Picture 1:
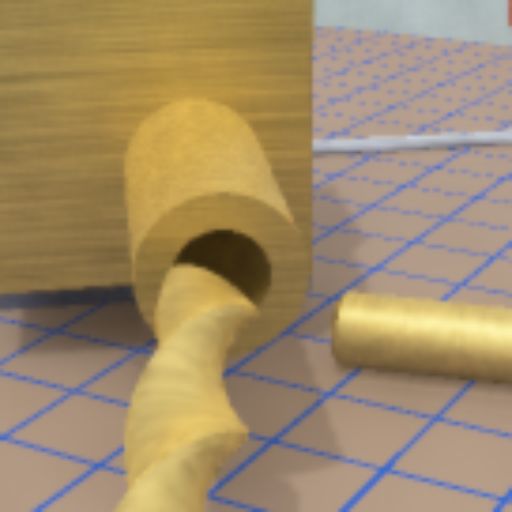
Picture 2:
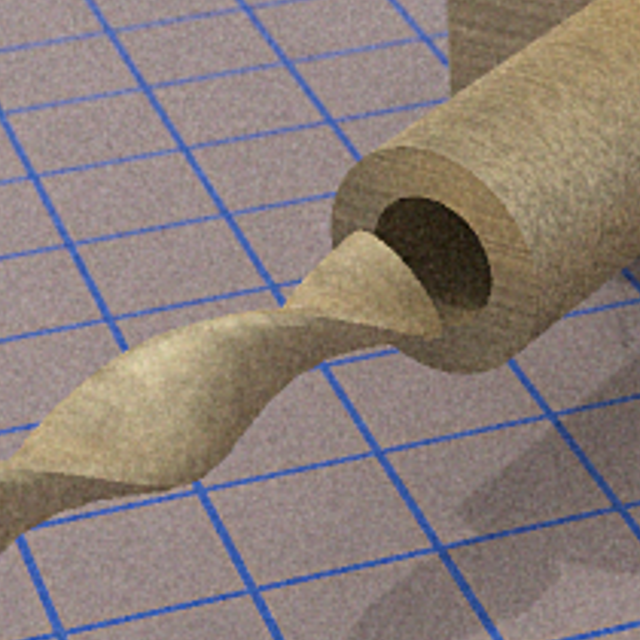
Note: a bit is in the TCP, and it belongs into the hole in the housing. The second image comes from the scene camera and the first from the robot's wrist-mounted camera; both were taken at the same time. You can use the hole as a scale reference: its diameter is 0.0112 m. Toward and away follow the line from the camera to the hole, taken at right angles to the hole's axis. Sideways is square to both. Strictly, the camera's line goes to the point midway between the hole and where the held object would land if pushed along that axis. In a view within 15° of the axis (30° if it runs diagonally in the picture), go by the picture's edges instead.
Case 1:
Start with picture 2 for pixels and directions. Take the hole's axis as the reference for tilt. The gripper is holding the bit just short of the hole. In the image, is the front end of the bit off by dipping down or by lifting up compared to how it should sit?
down
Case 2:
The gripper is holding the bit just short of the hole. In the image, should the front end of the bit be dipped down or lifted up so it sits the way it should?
up
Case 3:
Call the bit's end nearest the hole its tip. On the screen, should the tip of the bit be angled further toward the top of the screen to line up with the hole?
Yes
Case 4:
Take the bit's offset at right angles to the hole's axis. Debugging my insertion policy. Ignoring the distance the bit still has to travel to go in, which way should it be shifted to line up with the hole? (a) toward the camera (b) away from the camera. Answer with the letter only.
a
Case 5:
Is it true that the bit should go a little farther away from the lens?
No
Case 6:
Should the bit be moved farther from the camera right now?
No
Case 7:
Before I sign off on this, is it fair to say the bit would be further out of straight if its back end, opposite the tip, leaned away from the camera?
Yes
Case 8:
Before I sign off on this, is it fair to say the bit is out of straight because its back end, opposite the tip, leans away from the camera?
Yes
